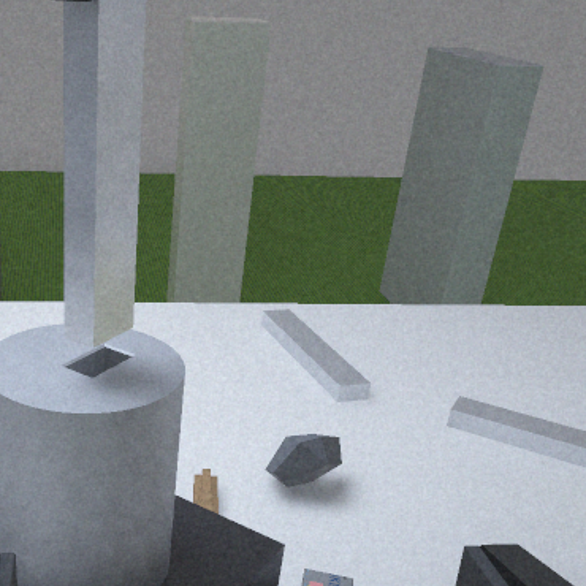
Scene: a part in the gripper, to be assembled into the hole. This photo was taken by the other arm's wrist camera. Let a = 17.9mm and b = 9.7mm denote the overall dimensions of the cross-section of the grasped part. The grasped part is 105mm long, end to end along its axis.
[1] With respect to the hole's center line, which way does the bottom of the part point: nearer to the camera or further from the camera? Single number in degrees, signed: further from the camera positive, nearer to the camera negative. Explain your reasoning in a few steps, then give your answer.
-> Bottom at (99, 333)
50 mm back along its center line: (103, 139)
If it were straight, that would be at (104, 140)
The difference has a component of 0.8 px further from the camera
At about 0.82 px/mm, that's 0.8 / 0.82 = 1.0 mm
Its tail end leans asin(1.0 / 50) = 1° that way, so its bottom points nearer to the camera
Answer: -1

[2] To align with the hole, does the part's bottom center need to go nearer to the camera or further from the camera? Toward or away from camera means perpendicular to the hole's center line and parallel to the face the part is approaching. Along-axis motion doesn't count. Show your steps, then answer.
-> Bottom at (99, 333), hole at (98, 360)
Gap along the axis ≈ 11.5 mm
Pushed straight in, it lands at (98, 371)
Its miss has a component of 11.2 px nearer to the camera
Scale that way ≈ 1.58 px/mm
Offset = 11.2 / 1.58 = 7.1 mm
Answer: further

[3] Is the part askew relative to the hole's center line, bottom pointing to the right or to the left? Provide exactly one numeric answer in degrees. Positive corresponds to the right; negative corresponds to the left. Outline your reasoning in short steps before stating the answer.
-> Bottom at (99, 333)
50 mm back along its center line: (103, 139)
If it were straight, that would be at (104, 140)
The difference has a component of 1.5 px to the left
At about 4.18 px/mm, that's 1.5 / 4.18 = 0.4 mm
Its tail end leans asin(0.4 / 50) = 0° that way
Answer: 0

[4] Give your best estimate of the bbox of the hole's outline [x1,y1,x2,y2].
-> [63, 344, 132, 376]

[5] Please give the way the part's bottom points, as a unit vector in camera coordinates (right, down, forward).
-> [-0.02, 0.89, 0.46]

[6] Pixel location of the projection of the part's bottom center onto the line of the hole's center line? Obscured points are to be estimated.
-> (99, 322)

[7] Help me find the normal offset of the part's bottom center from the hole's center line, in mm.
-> 7.1

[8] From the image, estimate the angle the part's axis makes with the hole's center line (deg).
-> 1
